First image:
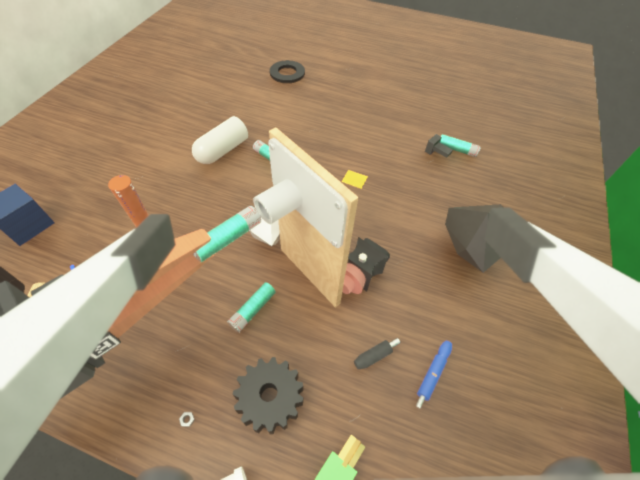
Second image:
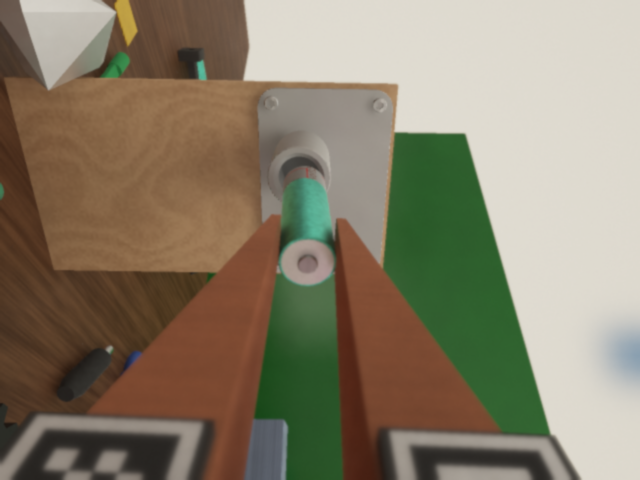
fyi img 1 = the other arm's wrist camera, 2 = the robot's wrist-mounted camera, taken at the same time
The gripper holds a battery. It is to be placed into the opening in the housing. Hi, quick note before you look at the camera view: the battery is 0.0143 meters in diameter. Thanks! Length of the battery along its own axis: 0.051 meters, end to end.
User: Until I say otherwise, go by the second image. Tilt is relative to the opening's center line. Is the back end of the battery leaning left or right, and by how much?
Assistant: Right, 3°
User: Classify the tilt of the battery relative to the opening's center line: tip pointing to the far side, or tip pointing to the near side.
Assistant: Near side
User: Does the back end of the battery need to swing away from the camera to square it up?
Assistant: No
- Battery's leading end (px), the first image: [255, 214]
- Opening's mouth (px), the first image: [262, 211]
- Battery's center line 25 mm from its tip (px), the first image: [226, 233]
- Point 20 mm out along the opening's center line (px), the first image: [238, 225]
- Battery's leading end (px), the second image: [304, 185]
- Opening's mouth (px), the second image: [299, 178]
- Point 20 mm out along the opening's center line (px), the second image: [296, 196]
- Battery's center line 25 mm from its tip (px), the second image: [305, 217]
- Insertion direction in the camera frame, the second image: [0.00, -0.42, 0.91]
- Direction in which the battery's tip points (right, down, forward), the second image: [-0.05, -0.48, 0.87]
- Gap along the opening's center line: 6.2 mm
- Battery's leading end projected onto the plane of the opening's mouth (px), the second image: [304, 180]
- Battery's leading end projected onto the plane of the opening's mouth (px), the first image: [262, 210]
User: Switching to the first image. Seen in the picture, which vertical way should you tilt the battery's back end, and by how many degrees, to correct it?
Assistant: Up, 2°
